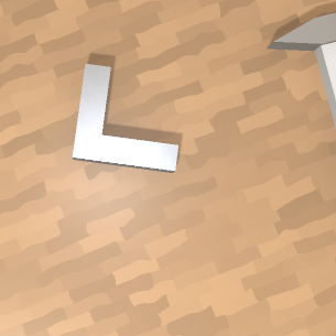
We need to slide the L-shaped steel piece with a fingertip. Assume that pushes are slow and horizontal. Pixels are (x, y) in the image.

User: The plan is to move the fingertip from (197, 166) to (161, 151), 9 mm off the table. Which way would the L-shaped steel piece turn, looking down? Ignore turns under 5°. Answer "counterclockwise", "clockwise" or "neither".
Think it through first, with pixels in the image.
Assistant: In the image, it goes mostly left.
The center of mass is at (112, 131).
The push's line passes through the center of mass.
Pushing left, through the center of mass, slides it with almost no turn.
Answer: neither
